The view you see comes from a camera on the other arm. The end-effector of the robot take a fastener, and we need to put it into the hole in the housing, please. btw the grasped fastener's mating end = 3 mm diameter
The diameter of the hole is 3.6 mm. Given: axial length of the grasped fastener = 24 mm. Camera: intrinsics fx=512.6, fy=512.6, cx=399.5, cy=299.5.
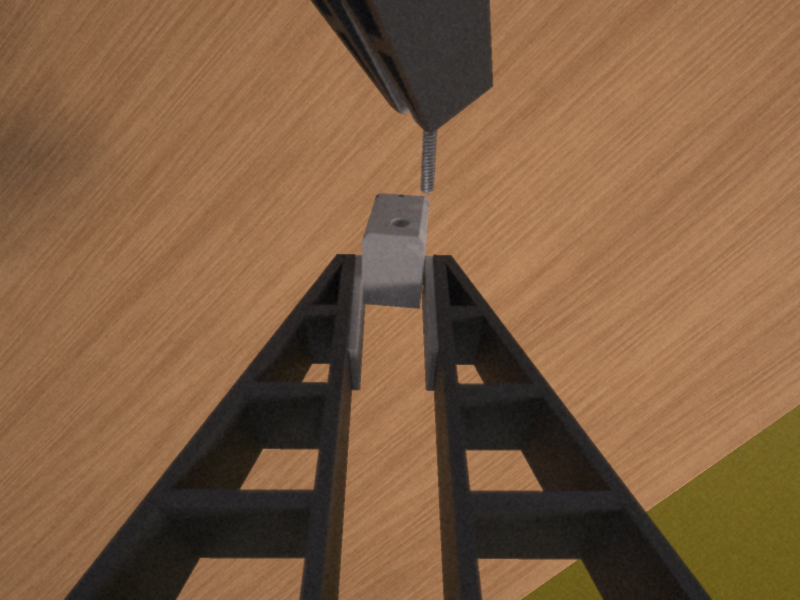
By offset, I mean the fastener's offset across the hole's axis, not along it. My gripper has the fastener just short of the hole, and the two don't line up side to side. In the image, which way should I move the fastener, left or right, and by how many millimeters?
Left, 5 mm
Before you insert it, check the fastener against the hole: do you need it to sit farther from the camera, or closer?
Closer
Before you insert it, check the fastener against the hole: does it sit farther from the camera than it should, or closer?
Farther
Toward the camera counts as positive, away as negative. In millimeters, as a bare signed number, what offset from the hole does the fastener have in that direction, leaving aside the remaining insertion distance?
-2
